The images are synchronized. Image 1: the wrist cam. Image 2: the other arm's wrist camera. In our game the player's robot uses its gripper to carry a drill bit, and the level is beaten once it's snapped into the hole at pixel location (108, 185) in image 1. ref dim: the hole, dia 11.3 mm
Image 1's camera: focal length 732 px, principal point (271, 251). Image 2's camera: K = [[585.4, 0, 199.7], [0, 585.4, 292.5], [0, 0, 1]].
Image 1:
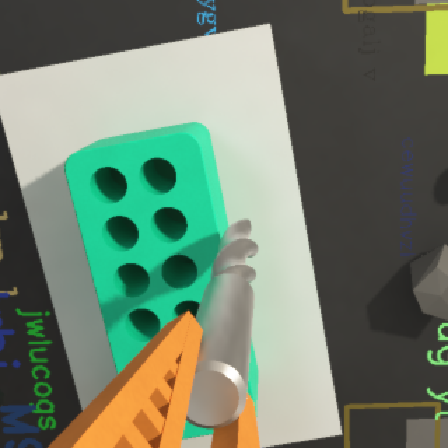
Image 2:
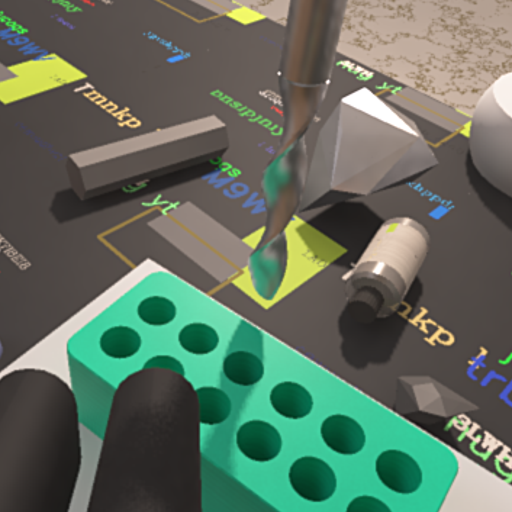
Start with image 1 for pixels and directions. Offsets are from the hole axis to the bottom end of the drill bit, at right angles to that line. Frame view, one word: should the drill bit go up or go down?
up

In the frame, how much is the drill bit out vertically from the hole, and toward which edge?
13.8 mm, toward the bottom edge

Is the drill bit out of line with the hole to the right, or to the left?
right

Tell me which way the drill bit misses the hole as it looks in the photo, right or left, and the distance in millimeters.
Right, 40.2 millimeters

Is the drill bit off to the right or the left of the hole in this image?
The right

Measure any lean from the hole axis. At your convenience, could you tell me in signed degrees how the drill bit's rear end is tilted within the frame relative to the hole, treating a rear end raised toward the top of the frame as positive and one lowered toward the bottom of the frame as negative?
+2°
